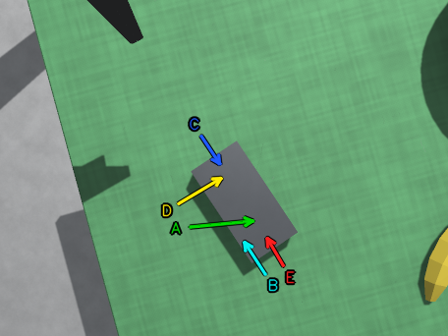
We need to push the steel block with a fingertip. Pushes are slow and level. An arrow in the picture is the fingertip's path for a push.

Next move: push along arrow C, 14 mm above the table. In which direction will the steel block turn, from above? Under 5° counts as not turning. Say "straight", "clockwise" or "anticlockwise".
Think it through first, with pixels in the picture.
The push goes from (201, 136) to (219, 163).
In the picture, it goes mostly down.
The center of mass is at (244, 200).
The push's line passes through the center of mass.
Pushing down, through the center of mass, slides it with almost no turn.
Answer: straight
